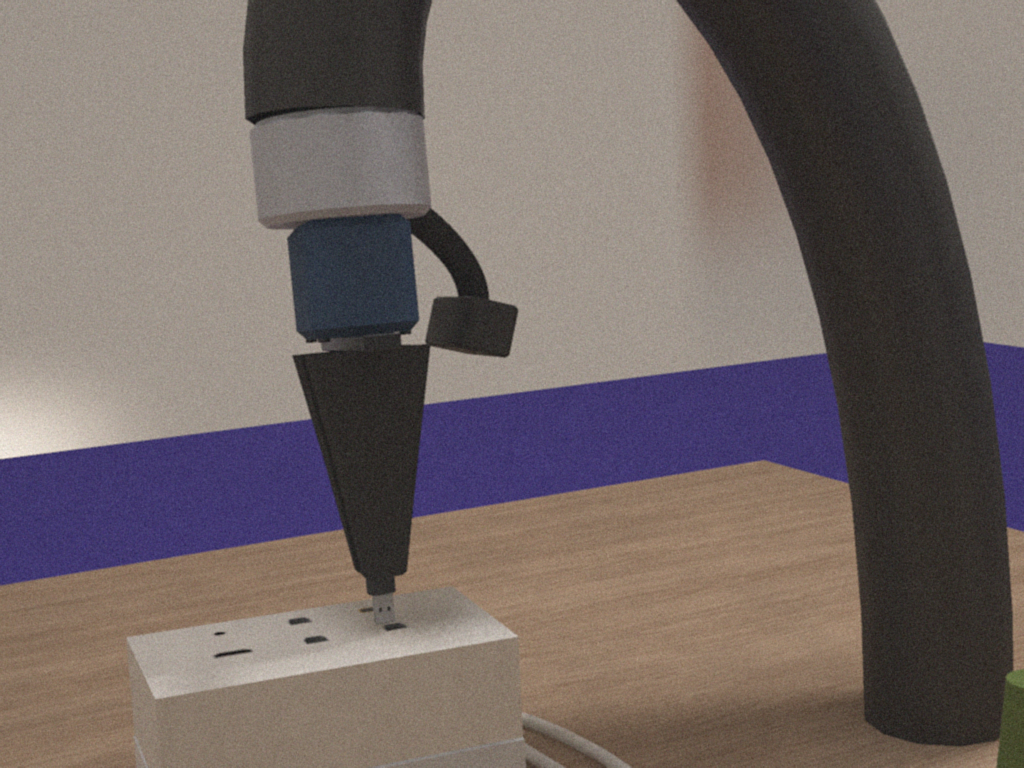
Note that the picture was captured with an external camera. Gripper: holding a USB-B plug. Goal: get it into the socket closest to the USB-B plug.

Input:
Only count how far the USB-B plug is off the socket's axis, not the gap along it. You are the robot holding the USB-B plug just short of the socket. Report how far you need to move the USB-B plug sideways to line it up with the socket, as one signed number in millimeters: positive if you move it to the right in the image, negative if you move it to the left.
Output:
+4.1 mm

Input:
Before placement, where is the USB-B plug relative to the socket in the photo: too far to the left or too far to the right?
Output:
It's too far to the left.

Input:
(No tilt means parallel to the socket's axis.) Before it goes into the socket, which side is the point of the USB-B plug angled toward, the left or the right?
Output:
It's angled toward the right.

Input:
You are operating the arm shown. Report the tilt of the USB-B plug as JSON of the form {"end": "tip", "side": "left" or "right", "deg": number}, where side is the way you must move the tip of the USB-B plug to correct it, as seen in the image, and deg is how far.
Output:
{"end": "tip", "side": "left", "deg": 2}

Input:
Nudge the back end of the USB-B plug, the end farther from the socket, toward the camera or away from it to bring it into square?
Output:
Toward the camera
